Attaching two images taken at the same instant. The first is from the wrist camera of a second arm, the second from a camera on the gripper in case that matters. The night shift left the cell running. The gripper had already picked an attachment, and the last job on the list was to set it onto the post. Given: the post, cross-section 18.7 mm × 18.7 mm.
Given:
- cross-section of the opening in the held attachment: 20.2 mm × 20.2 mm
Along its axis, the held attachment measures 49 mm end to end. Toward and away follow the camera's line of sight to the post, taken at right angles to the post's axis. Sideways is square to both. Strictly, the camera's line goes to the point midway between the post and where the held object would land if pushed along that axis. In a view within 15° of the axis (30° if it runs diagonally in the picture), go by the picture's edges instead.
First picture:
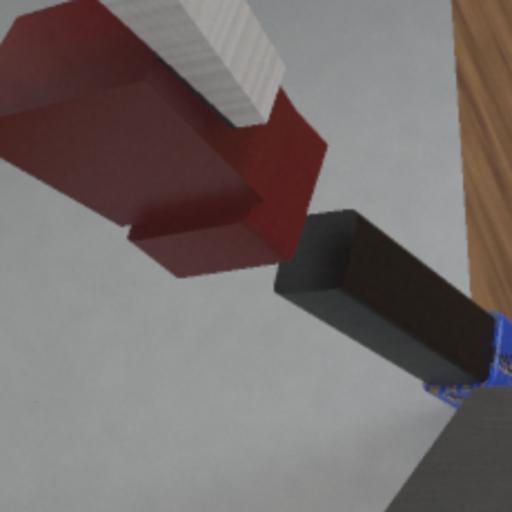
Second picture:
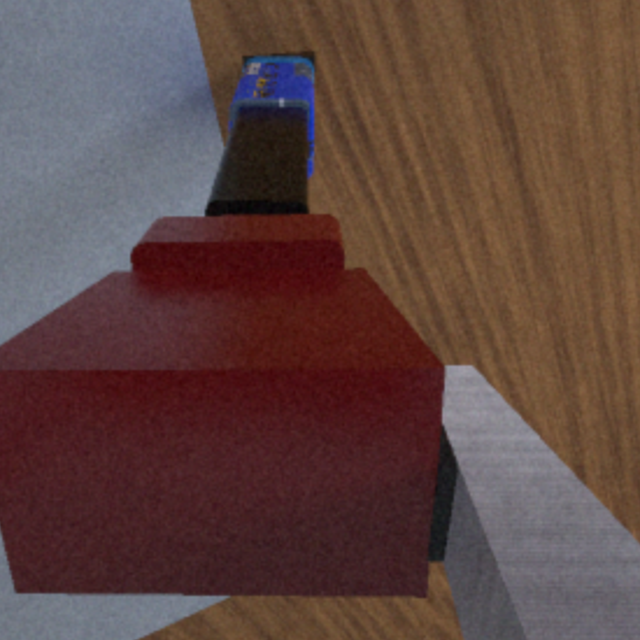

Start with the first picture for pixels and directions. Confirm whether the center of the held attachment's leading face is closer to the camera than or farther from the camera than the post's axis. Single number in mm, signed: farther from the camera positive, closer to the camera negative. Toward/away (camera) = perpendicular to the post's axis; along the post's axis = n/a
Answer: 0
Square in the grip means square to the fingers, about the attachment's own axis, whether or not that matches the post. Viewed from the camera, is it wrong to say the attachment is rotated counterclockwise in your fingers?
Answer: No
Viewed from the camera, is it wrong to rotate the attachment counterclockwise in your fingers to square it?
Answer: Yes
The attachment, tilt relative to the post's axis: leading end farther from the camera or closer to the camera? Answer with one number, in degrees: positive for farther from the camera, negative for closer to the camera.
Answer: -5
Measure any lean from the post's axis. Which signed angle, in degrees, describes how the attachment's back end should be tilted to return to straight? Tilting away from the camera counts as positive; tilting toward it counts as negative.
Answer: -5°
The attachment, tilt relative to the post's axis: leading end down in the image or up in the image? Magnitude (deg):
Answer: down, 7°
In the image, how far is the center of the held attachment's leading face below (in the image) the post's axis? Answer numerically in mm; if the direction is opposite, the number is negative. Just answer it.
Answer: 0
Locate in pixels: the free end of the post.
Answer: (315, 251)
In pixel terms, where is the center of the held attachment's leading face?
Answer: (253, 209)
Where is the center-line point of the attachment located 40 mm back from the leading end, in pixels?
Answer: (111, 79)
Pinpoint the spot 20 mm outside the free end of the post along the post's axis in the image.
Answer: (255, 210)
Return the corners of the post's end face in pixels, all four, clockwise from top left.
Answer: (289, 217), (359, 207), (343, 288), (271, 295)
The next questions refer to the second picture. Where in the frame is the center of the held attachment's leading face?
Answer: (248, 304)
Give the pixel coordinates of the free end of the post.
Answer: (257, 248)
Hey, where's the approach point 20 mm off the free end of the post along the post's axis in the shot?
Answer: (250, 302)
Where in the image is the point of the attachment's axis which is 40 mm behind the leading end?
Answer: (220, 441)
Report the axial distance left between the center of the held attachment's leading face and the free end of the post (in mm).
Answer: 21 mm
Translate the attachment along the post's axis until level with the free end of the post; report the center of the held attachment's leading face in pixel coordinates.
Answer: (256, 248)
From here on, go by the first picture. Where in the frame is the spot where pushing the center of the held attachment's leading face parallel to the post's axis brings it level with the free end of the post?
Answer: (314, 251)
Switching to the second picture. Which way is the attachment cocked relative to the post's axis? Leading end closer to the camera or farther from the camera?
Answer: farther
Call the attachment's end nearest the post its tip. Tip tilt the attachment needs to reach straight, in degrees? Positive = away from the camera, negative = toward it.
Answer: -8°
